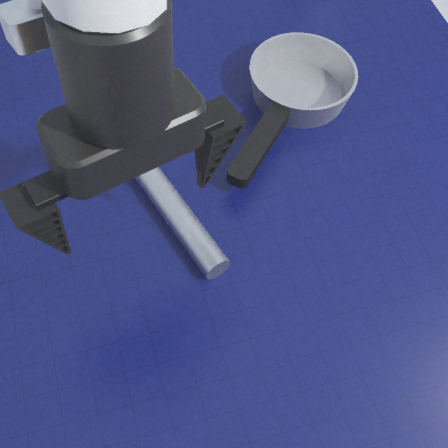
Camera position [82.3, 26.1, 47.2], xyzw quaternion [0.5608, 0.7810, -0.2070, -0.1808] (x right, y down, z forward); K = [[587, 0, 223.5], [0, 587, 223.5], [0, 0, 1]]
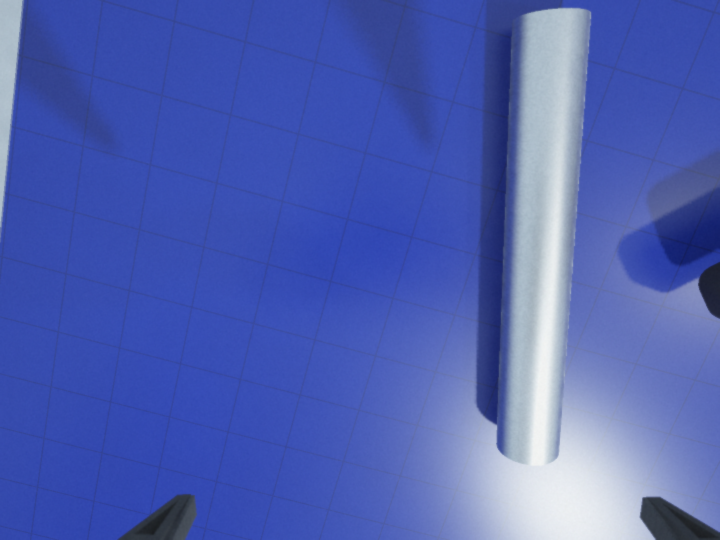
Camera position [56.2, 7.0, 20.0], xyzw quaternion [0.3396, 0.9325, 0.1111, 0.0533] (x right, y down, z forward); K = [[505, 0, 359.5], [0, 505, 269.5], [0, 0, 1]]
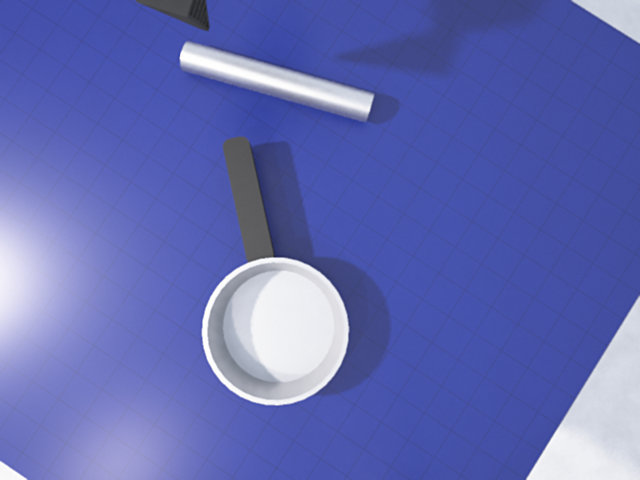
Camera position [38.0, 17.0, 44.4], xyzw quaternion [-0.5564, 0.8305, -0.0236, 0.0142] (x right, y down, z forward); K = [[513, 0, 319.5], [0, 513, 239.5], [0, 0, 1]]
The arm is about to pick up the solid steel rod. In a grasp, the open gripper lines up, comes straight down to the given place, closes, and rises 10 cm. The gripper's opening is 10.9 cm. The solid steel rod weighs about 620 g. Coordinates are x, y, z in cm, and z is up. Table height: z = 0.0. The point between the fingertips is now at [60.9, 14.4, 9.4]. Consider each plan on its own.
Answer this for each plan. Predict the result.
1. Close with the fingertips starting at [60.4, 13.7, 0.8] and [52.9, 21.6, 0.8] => It swings in the fingers, since they grip too far from its center of mass.
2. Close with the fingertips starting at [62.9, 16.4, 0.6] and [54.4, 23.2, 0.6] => It swings in the fingers, since they grip too far from its center of mass.
